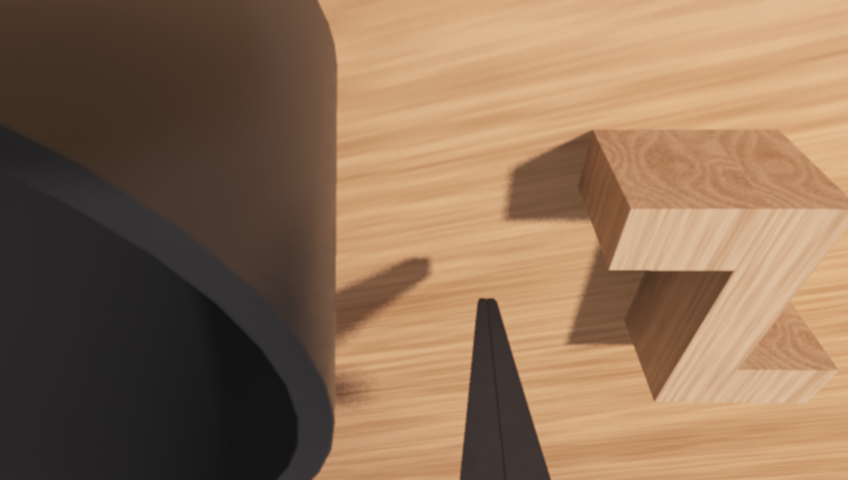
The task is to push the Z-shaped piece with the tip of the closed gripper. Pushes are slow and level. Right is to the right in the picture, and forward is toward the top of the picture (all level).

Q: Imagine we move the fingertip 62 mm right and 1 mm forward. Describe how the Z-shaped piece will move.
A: It slides along with almost no turn.
